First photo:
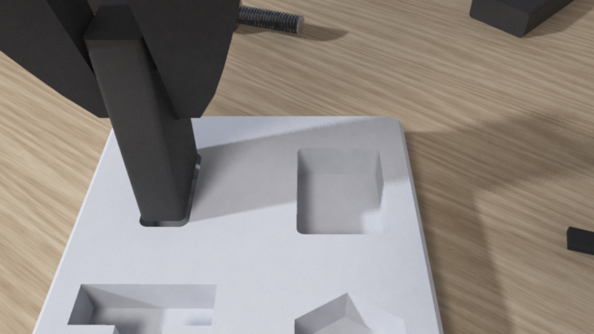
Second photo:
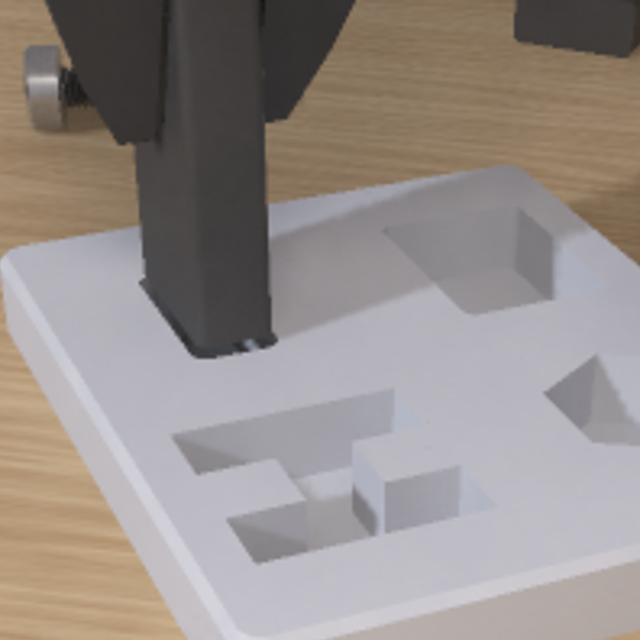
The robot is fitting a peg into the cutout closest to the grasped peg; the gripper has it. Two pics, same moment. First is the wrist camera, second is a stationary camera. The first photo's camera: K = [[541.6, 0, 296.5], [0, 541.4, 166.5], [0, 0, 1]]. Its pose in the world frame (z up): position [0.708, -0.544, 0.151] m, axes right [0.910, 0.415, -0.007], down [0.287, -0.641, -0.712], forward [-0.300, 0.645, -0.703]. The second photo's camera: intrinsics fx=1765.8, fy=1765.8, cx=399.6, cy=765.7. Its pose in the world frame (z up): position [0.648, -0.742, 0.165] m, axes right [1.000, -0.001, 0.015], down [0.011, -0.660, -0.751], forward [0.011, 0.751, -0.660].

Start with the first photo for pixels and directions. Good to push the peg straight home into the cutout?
Yes. It's lined up and straight, so guide it straight in.
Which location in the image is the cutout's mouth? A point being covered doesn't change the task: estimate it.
(172, 187)
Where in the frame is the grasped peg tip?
(171, 184)
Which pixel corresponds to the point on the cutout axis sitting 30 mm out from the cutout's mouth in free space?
(155, 120)
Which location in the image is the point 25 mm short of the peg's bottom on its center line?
(157, 128)
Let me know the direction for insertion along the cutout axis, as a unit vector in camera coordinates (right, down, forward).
[0.01, 0.71, 0.70]
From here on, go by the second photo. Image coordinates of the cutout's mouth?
(207, 310)
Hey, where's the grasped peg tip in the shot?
(206, 302)
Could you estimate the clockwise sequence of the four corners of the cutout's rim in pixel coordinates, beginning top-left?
(134, 278), (217, 263), (283, 344), (195, 362)
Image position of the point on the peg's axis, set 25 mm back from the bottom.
(198, 167)
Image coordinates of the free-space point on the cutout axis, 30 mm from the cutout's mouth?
(197, 148)
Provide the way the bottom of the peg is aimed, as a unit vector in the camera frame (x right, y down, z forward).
[-0.02, 0.75, 0.66]
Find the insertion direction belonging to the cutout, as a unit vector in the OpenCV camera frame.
[-0.02, 0.75, 0.66]
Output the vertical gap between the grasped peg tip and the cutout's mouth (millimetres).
1.6
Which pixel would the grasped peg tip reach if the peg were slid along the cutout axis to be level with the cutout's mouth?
(207, 310)
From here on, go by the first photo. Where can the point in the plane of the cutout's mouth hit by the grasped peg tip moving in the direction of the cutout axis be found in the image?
(172, 187)
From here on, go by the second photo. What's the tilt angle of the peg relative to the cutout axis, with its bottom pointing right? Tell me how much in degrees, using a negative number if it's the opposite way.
0
